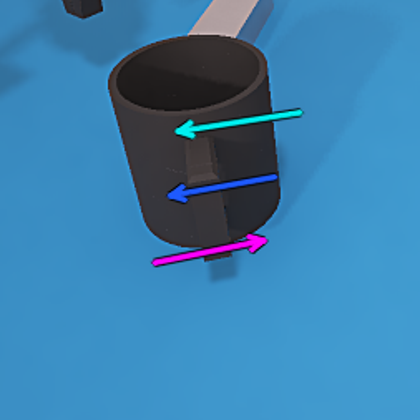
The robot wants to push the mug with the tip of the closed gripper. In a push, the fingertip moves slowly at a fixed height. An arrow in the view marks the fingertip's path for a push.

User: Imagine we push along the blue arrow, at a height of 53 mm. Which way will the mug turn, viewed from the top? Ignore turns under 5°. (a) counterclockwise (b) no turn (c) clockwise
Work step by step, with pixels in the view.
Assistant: The push goes from (274, 176) to (170, 195).
In the view, it goes mostly left.
The center of mass is at (204, 155). Projected to the push's height, it's at (199, 124).
The push's line passes below the center of mass.
Pushing left, below the center of mass, turns it clockwise.
Answer: c
